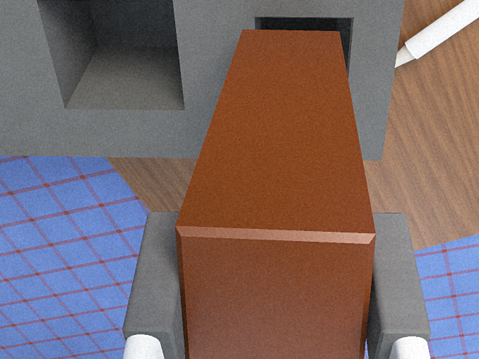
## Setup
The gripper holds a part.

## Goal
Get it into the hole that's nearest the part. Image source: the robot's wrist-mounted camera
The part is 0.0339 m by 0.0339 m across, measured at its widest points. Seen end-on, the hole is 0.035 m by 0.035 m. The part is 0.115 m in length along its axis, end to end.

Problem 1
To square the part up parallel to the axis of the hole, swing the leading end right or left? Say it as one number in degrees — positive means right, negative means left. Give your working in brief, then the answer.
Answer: Leading end at (289, 74)
50 mm back along its center line: (285, 139)
If it were straight, that would be at (290, 168)
The difference has a component of 4.2 px left
At about 3.48 px/mm, that's 4.2 / 3.48 = 1.2 mm
Its back end leans asin(1.2 / 50) = 1° that way, so its leading end points right
=> -1
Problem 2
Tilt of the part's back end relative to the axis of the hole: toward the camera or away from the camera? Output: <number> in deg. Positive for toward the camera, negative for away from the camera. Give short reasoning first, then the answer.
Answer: Leading end at (289, 74)
50 mm back along its center line: (285, 139)
If it were straight, that would be at (290, 168)
The difference has a component of 26.5 px toward the camera
At about 2.64 px/mm, that's 26.5 / 2.64 = 10.0 mm
Its back end leans asin(10.0 / 50) = 12° that way, so its leading end points away from the camera
=> +12
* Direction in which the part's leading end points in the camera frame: [0.06, -0.39, 0.92]
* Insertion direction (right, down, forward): [0.03, -0.57, 0.82]
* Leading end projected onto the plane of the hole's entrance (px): (289, 59)
